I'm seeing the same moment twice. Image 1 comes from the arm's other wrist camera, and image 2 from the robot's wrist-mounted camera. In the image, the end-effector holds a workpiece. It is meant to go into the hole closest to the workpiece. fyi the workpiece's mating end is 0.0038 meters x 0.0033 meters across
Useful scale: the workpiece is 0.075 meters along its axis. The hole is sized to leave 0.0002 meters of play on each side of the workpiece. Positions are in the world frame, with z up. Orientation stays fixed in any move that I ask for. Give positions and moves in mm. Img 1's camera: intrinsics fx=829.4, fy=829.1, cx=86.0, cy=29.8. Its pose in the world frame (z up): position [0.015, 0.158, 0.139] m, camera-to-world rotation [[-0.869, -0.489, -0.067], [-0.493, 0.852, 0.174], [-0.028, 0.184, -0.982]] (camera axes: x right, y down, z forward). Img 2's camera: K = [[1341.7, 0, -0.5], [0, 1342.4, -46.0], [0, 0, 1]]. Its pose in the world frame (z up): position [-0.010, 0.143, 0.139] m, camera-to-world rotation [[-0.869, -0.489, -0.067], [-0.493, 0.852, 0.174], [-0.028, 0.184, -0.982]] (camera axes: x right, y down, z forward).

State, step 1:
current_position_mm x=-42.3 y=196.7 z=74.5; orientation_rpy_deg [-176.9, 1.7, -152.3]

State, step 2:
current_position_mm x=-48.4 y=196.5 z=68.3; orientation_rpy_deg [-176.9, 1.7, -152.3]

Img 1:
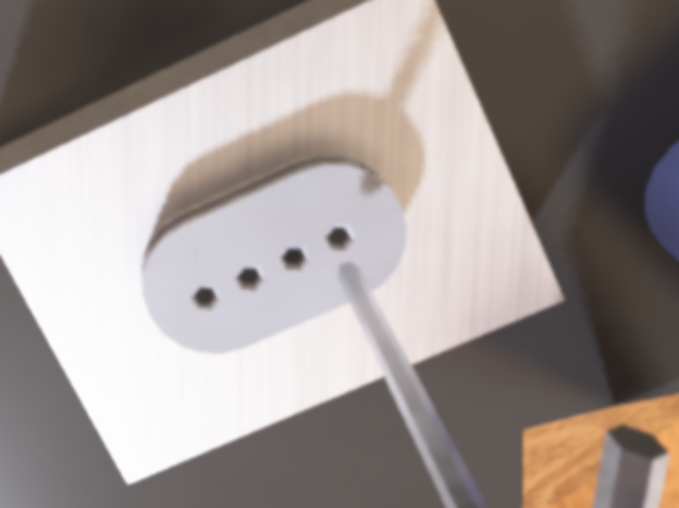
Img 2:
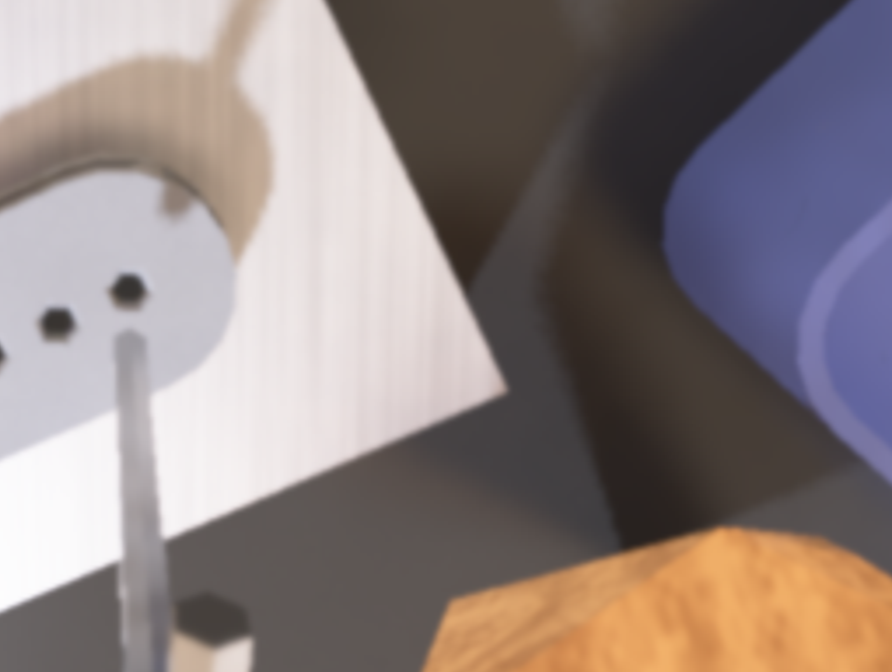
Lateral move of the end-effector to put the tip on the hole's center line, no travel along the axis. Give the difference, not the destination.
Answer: x=0.8 y=-2.4 z=0.0

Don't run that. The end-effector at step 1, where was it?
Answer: x=-42.3 y=196.7 z=74.5

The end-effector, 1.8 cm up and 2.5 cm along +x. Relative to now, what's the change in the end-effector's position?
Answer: x=25.0 y=0.0 z=18.0
